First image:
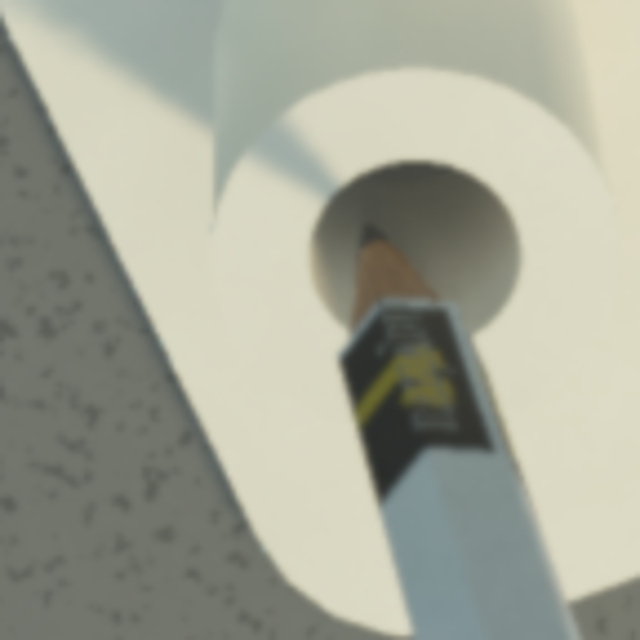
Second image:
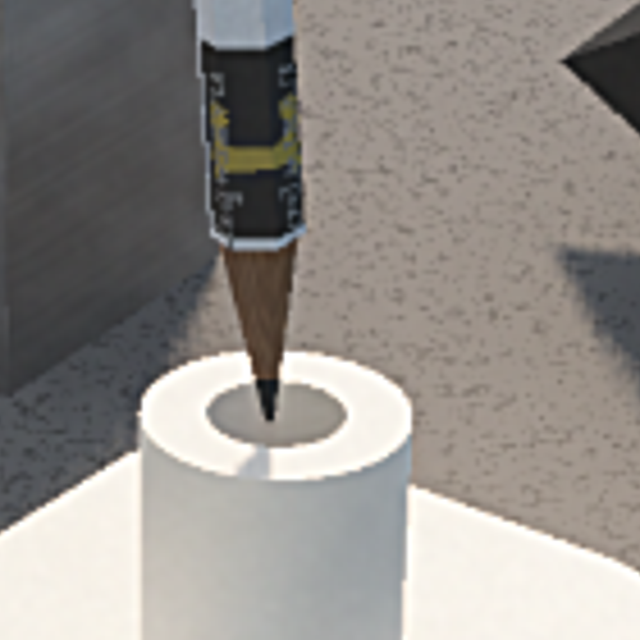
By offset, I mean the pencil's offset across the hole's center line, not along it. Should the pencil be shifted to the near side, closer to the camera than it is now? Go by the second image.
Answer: No

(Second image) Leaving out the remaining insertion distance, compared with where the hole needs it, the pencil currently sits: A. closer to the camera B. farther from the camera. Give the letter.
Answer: A

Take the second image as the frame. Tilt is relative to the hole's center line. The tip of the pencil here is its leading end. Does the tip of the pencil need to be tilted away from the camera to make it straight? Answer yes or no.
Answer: yes

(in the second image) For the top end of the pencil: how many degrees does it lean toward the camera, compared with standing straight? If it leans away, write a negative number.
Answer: -4°

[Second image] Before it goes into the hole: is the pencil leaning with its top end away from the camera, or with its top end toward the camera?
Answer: away

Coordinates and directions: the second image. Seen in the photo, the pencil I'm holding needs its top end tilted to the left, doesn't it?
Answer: No
